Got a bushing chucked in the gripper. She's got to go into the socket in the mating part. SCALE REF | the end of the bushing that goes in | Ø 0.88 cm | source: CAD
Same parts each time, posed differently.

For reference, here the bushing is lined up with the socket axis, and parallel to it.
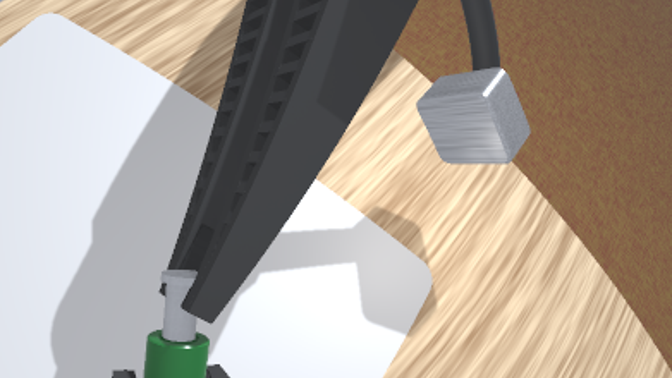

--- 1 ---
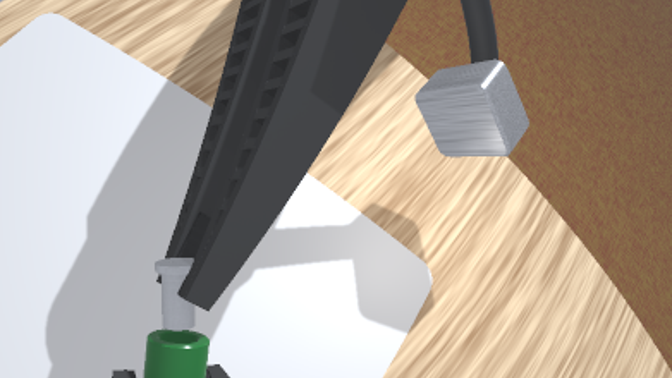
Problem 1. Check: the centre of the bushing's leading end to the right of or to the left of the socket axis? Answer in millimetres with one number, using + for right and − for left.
-0.2
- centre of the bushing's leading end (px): x=178, y=325
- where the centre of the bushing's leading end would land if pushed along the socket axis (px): x=177, y=337
